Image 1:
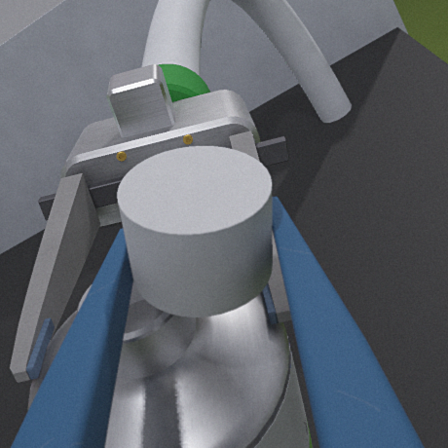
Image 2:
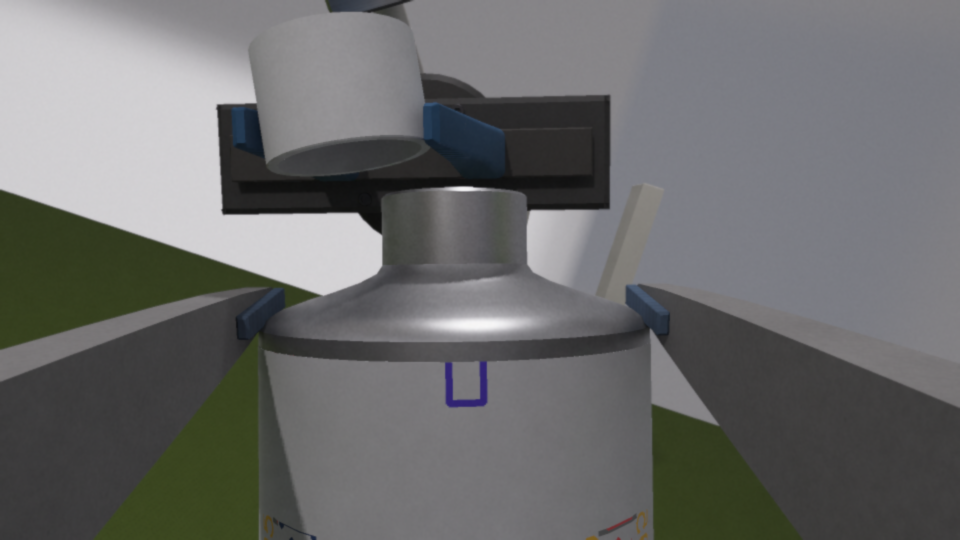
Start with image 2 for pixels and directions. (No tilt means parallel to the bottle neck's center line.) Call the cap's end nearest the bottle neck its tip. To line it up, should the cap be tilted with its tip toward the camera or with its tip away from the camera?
Tilt it 2° with its tip away from the camera.
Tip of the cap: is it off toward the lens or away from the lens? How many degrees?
Toward the lens, 2°
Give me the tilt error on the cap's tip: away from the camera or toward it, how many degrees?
Toward the camera, 2°
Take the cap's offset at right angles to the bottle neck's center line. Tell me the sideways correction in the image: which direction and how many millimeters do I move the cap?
Right, 21.3 mm
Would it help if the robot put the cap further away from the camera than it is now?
No
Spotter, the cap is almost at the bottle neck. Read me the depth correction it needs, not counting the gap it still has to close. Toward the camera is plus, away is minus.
+5.9 mm
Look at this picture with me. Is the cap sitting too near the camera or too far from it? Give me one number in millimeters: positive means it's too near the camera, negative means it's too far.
-5.9 mm
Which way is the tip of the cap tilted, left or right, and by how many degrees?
Right, 9 degrees
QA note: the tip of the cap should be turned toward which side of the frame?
Left
